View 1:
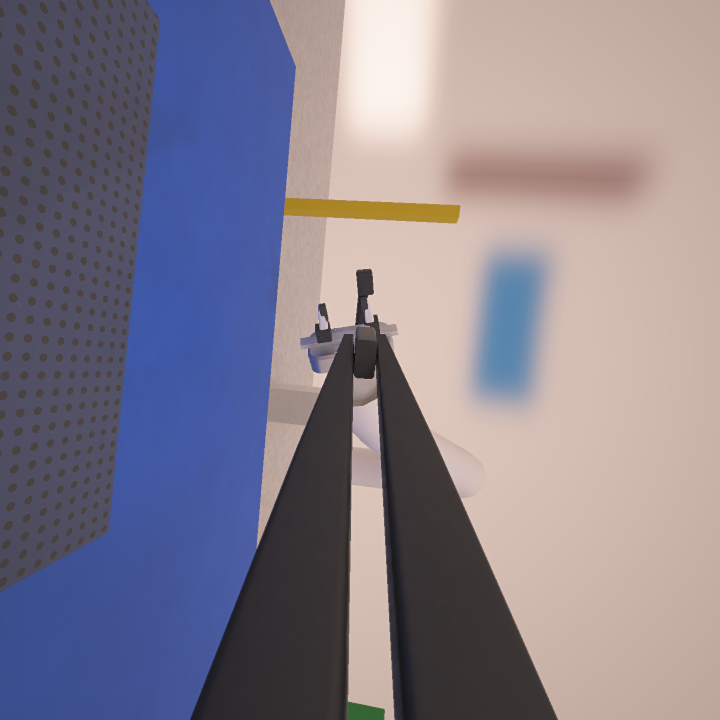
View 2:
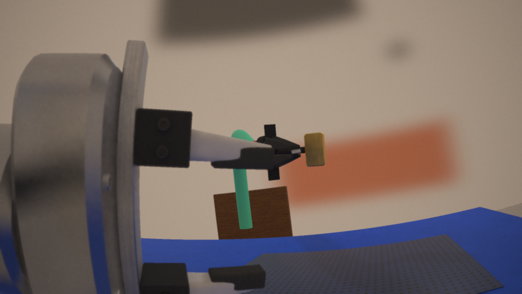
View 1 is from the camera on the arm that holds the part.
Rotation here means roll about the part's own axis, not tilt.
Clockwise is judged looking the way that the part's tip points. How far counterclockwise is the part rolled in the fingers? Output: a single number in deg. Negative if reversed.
-4
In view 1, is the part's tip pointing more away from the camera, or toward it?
away
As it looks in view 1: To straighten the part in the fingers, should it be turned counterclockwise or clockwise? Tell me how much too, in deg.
counterclockwise, 4°
